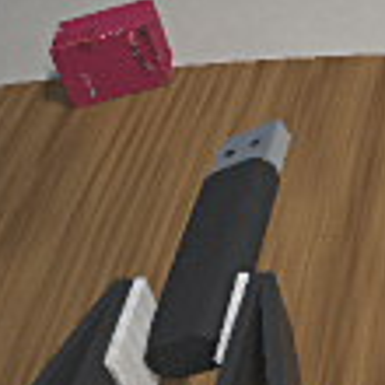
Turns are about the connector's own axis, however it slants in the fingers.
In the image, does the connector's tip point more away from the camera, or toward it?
away
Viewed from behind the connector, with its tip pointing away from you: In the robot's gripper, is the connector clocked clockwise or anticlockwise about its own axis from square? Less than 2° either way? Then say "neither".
anticlockwise
